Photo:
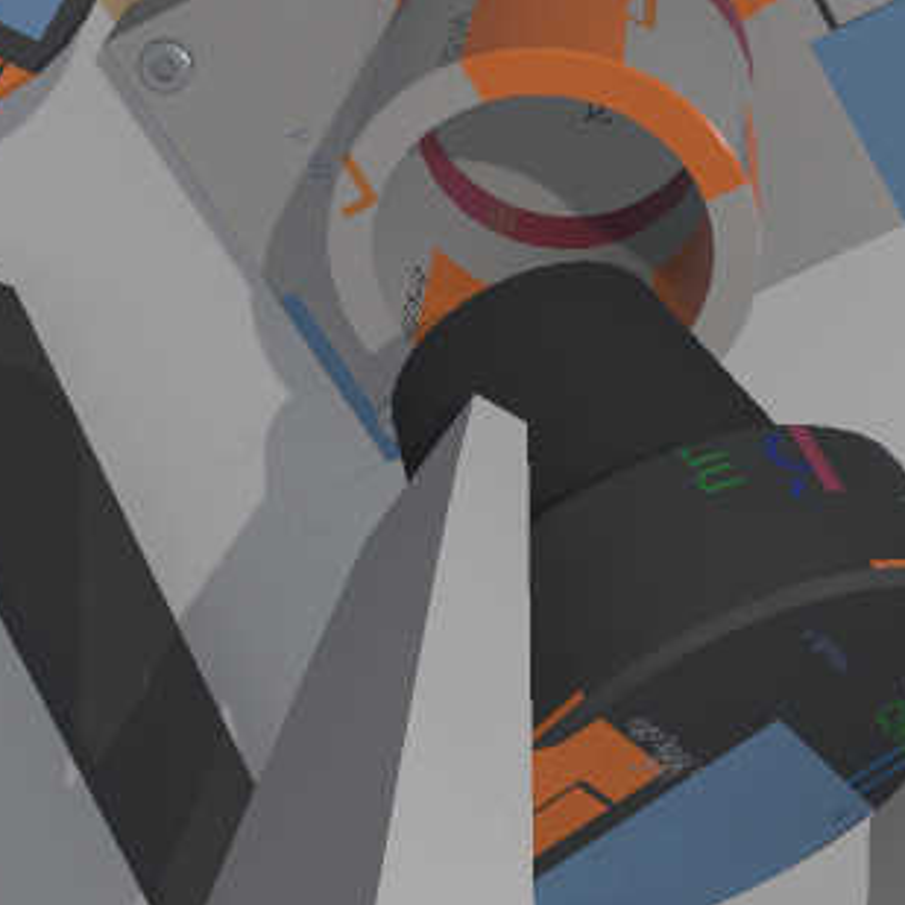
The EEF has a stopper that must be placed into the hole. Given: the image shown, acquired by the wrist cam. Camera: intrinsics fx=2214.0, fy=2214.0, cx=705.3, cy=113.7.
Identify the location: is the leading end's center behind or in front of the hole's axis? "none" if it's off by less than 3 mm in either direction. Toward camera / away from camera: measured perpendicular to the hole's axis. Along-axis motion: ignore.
none

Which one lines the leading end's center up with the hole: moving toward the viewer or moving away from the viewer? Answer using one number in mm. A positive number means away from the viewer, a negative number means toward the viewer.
-0.1

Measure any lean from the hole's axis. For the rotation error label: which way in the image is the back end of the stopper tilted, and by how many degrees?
Right, 29°

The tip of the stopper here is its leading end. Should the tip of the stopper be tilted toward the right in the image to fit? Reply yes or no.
yes

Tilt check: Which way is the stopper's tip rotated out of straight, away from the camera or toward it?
The tip is rotated 19° toward the camera.

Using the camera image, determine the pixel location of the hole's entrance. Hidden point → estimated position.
[543, 252]

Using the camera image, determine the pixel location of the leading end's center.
[527, 364]

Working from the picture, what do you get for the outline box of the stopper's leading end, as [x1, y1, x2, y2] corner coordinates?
[392, 261, 657, 461]

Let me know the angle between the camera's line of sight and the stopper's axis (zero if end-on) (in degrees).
55

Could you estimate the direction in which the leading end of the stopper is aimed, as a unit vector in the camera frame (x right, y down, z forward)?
[-0.43, -0.66, 0.62]

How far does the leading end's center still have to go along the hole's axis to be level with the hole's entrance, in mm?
21.8 mm

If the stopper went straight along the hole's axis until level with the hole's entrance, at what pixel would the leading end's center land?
[543, 253]

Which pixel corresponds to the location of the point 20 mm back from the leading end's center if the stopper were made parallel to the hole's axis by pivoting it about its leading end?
[509, 487]
